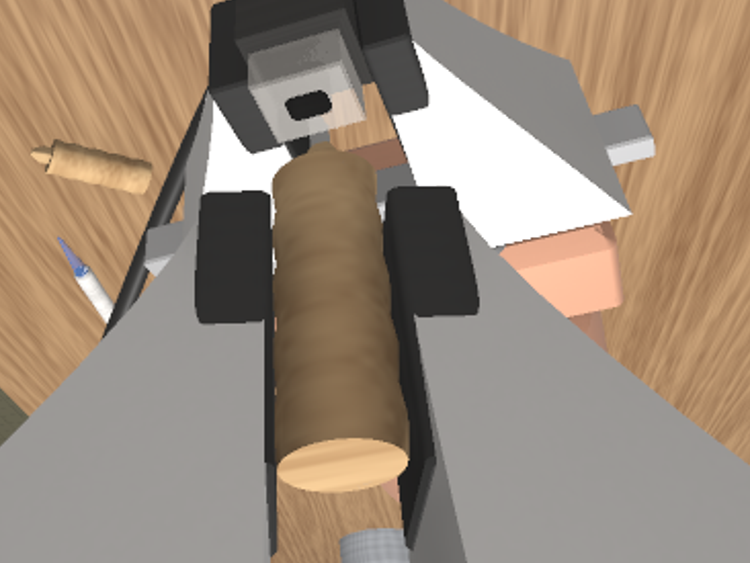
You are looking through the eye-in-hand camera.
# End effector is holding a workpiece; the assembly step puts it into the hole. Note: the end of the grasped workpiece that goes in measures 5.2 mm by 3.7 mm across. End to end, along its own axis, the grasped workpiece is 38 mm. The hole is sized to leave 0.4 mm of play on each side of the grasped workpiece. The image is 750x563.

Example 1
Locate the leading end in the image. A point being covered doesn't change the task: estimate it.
[321, 146]
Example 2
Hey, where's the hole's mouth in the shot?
[308, 105]
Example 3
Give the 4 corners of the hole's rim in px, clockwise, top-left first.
[282, 100], [324, 88], [334, 111], [293, 122]
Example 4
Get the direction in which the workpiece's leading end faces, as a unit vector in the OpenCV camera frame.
[-0.04, -0.66, 0.75]
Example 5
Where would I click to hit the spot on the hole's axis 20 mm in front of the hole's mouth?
[315, 226]
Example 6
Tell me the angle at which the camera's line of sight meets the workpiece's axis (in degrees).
46 degrees
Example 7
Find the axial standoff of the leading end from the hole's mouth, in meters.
0.0108 m
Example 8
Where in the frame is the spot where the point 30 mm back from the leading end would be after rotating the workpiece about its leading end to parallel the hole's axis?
[338, 380]
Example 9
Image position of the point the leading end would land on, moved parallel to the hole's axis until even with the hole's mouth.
[317, 86]
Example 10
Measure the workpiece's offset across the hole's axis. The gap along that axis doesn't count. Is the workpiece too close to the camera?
Yes.
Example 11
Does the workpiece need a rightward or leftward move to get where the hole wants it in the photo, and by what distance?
Leftward, 1.3 mm
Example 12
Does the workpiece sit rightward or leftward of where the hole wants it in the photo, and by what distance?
Rightward, 1.3 mm
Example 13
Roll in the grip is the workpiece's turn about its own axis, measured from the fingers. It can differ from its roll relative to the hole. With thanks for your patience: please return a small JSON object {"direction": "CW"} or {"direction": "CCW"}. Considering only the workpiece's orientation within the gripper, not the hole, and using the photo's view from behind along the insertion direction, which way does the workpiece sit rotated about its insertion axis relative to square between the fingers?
{"direction": "CCW"}
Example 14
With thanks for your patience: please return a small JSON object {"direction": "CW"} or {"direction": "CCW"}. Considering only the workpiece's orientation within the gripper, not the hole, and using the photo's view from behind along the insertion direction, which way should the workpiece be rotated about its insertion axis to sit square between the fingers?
{"direction": "CW"}
